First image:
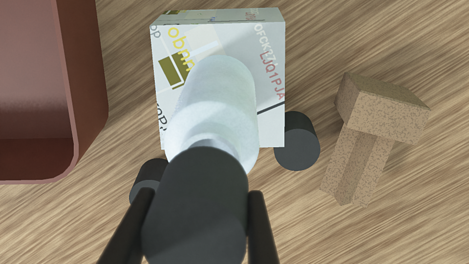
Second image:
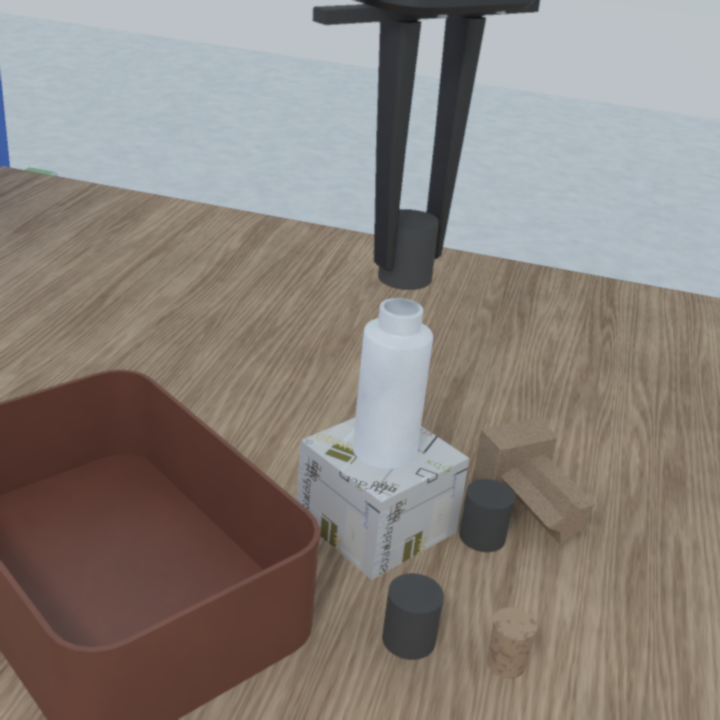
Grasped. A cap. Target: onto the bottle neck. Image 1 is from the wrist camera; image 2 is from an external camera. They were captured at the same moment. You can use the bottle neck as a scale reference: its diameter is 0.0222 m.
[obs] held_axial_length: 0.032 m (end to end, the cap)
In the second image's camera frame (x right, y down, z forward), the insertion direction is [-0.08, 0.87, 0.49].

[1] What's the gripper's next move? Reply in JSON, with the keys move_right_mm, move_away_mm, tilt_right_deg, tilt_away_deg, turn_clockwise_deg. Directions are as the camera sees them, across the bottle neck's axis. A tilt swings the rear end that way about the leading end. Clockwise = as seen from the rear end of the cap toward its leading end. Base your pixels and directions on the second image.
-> {"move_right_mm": 0.1, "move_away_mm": 0.1, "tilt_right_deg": 1, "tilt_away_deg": 1, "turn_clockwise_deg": 0}
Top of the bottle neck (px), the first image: (209, 162)
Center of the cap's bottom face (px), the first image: (205, 185)
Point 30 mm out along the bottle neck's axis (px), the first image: (202, 207)
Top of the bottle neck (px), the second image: (401, 307)
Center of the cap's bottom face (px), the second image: (404, 278)
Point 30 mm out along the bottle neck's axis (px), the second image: (408, 253)
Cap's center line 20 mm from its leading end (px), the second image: (408, 241)
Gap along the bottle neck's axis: 16.5 mm
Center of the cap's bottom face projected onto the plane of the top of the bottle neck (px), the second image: (401, 307)
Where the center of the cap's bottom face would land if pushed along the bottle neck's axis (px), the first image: (208, 162)
